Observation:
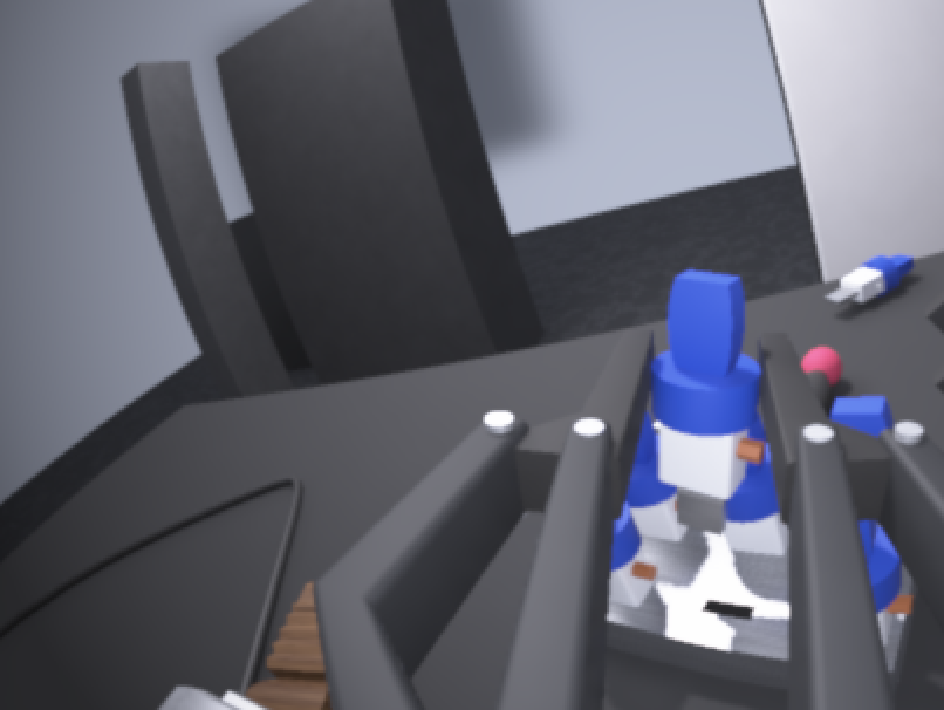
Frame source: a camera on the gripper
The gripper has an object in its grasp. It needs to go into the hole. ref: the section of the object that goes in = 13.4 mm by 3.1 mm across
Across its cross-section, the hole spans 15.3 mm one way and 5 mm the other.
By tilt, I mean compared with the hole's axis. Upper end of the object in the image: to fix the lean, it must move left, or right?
left
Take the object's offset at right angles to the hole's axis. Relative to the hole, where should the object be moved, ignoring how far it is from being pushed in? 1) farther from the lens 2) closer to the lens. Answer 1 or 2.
2
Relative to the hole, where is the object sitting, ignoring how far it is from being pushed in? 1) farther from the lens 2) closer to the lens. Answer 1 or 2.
1
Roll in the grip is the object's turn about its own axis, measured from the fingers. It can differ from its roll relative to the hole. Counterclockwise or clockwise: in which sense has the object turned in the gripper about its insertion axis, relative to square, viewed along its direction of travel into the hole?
Clockwise
